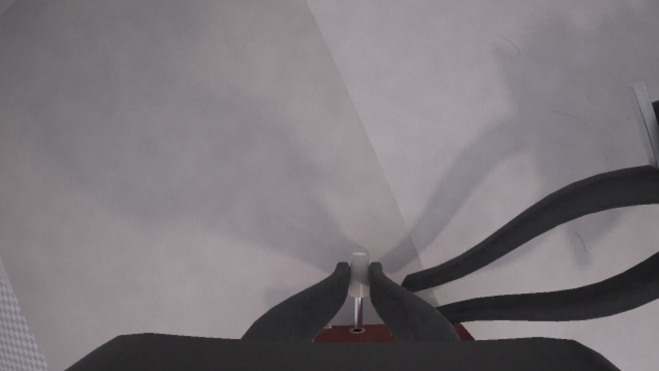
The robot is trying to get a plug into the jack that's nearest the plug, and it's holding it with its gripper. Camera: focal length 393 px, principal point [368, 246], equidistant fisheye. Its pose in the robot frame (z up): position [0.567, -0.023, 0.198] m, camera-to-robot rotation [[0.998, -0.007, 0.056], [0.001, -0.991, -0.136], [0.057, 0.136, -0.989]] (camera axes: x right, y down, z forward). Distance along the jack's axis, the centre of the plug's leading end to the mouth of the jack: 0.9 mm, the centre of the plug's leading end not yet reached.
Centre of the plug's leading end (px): [358, 328]
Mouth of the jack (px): [357, 330]
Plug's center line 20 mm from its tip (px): [359, 290]
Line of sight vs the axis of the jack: 70.0 degrees
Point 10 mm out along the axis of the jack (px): [356, 311]
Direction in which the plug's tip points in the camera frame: [-0.02, 0.98, 0.18]
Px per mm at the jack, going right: 2.0
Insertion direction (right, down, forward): [0.02, 0.99, 0.14]
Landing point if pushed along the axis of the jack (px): [358, 330]
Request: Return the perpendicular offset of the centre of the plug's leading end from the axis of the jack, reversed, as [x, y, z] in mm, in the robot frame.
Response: [-0.6, 0.0, -0.1]
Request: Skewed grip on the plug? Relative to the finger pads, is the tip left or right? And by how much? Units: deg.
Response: 1.3 degrees left
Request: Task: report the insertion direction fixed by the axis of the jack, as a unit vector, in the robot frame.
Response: [0.02, -1.00, 0.00]
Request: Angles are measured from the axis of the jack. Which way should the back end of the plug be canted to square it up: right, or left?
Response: It should be canted left.
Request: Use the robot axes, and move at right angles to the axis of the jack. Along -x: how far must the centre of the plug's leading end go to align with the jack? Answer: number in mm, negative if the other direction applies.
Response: 1
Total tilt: 3.6 degrees
